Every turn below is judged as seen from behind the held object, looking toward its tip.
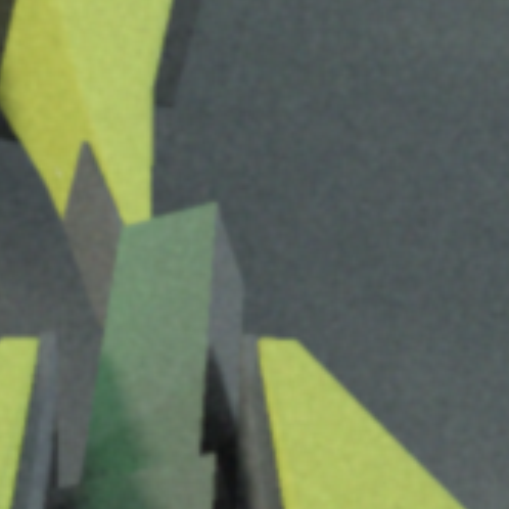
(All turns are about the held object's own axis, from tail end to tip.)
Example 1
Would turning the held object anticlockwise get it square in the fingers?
No
